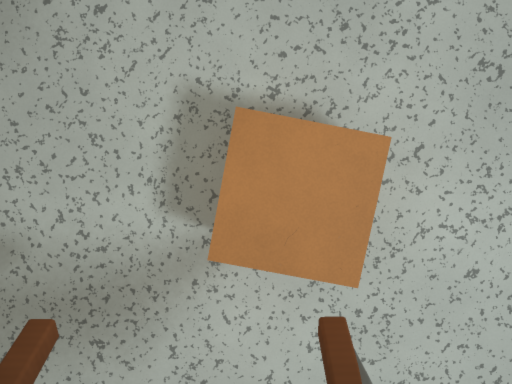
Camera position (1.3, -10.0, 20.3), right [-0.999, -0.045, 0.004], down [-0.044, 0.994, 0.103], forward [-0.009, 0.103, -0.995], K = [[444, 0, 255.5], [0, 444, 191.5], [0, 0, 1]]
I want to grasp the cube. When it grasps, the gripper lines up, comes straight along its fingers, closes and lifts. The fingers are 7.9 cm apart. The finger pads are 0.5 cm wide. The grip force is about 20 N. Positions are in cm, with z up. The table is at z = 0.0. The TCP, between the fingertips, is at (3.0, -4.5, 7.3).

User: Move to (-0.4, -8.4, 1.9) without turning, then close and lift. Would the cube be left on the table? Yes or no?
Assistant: No
